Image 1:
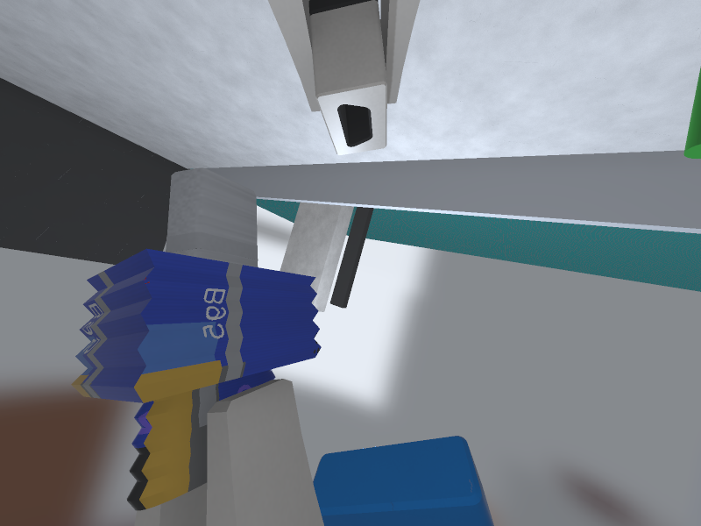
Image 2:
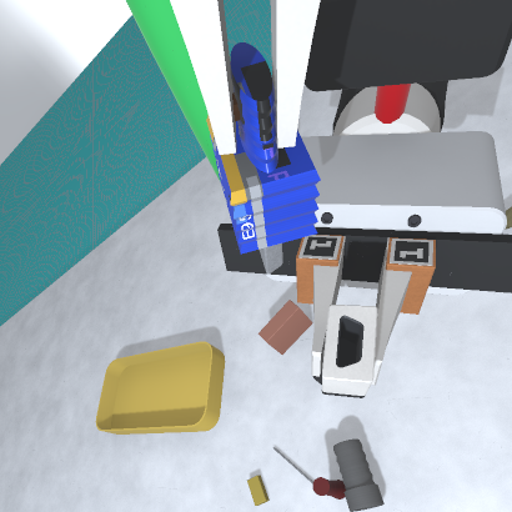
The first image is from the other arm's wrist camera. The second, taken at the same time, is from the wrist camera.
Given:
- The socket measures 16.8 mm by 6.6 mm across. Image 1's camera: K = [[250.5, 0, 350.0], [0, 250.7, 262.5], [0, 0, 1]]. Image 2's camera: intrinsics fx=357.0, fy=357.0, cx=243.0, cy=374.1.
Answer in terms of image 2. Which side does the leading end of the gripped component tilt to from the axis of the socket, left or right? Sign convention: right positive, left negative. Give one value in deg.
-3.6

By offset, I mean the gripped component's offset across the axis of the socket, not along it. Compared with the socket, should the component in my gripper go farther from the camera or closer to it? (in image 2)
It should go closer to the camera.

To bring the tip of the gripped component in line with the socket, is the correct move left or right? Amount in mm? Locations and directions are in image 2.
22.7 mm right

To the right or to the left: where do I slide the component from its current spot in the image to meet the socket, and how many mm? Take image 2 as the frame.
To the right, 22.7 mm

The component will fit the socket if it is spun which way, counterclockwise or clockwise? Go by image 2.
clockwise

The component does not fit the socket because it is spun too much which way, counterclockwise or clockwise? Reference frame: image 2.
counterclockwise

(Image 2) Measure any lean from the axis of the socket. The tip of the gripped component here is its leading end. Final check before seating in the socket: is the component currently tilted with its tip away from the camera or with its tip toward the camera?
It is tilted with its tip 7.9° toward the camera.

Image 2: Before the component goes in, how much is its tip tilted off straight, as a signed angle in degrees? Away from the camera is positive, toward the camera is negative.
-7.9°
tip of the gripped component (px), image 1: (223, 185)
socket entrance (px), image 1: (357, 127)
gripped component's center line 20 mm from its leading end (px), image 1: (222, 288)
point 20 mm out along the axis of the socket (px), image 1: (364, 201)
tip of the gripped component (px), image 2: (269, 253)
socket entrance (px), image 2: (350, 341)
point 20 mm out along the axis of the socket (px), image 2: (355, 314)
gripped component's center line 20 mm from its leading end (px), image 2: (263, 195)
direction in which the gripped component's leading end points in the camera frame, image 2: [0.14, 0.40, 0.90]
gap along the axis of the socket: 19.7 mm
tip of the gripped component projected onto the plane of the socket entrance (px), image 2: (277, 286)
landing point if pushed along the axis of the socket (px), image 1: (219, 91)
